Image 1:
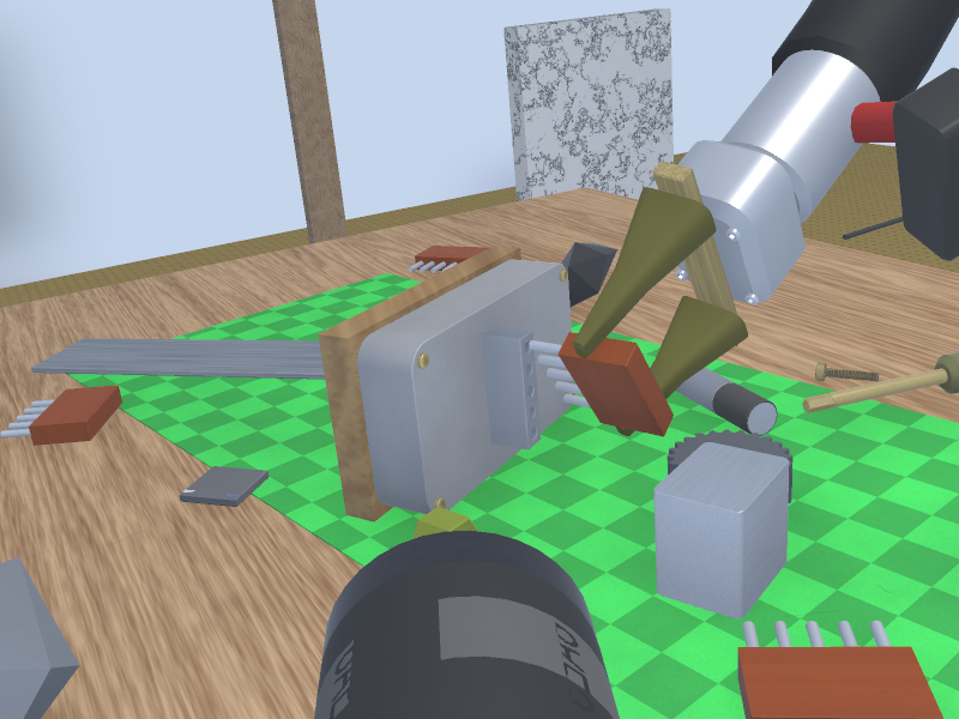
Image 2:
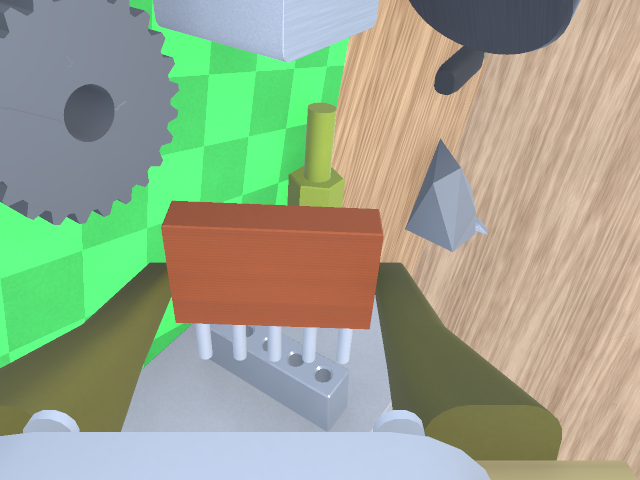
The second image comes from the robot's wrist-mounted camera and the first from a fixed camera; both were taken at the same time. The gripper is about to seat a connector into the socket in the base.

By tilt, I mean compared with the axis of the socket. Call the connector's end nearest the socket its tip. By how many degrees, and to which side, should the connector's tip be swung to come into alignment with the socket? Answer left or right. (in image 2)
4 degrees, right

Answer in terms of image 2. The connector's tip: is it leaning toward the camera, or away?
toward

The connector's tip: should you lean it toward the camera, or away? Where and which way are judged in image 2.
away

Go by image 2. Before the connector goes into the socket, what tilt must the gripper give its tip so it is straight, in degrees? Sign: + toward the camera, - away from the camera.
-4°

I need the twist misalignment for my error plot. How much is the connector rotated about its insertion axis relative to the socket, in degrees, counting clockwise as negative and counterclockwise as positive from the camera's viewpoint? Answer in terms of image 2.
34°

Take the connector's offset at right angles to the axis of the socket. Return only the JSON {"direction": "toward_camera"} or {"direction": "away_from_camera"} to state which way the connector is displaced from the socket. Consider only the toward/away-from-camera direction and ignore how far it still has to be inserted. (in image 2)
{"direction": "toward_camera"}

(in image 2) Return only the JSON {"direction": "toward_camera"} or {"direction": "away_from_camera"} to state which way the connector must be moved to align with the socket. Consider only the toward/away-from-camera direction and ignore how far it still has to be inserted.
{"direction": "away_from_camera"}

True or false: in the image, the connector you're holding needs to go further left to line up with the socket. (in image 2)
True
